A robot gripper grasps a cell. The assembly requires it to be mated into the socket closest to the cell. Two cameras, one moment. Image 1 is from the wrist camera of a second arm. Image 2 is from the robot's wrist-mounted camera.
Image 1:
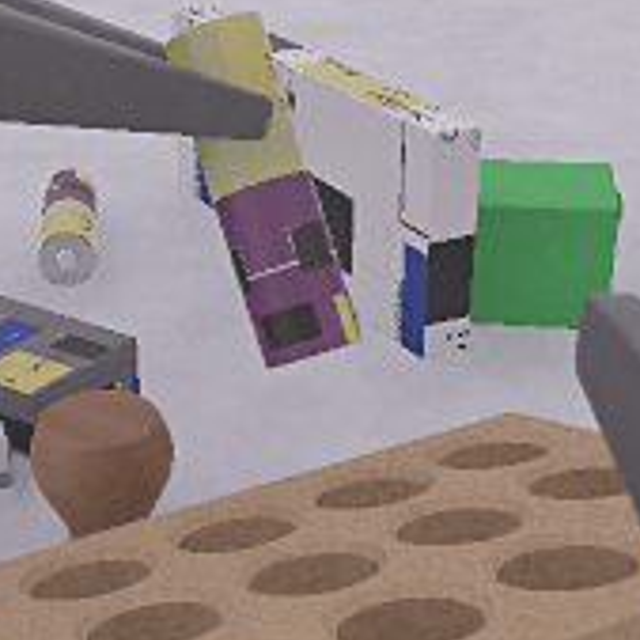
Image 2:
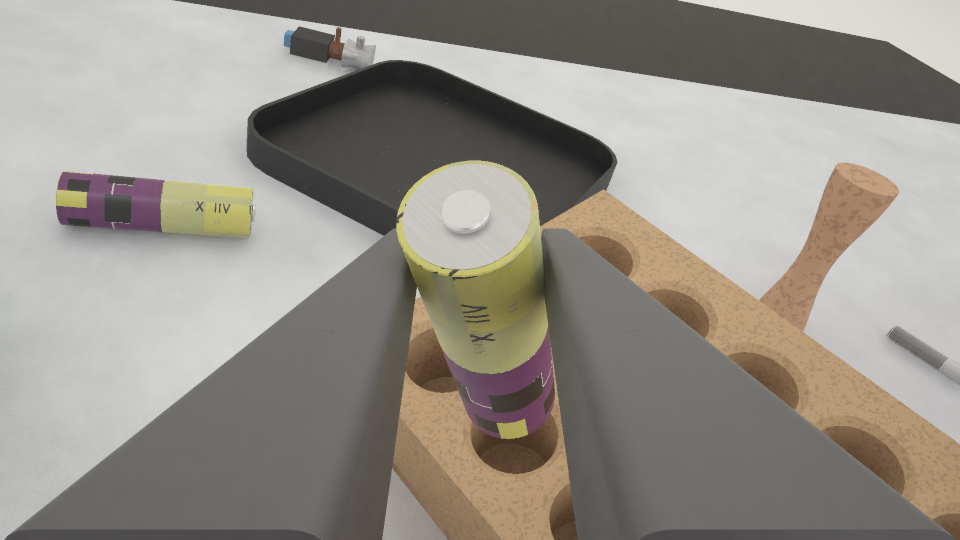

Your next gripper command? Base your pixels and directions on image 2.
Swing the cell's back end 6.2 deg right and 11.3 deg away from the camera, pivoting on its tip. Shift the cell 1.9 mm right and 7.8 mm away from the camera. Then slide it straight in.

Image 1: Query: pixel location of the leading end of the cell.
(314, 354)

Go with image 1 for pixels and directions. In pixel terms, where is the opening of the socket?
(368, 487)

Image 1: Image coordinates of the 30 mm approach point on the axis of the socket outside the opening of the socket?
(348, 347)

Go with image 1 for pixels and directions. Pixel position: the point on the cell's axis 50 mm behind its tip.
(241, 123)

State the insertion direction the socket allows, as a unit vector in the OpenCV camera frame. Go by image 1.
[0.16, 0.97, 0.20]

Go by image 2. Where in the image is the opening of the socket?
(514, 429)

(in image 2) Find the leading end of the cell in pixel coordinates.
(509, 394)

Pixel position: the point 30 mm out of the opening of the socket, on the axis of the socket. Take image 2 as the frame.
(519, 363)

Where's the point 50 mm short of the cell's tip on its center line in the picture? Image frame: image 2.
(482, 283)

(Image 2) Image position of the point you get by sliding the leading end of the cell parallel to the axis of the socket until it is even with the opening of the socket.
(505, 455)

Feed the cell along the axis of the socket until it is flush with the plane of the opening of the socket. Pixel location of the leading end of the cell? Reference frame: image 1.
(333, 486)

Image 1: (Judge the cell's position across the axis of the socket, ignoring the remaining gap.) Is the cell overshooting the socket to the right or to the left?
left

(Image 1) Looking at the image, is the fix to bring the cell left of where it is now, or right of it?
The fix is to bring it right.
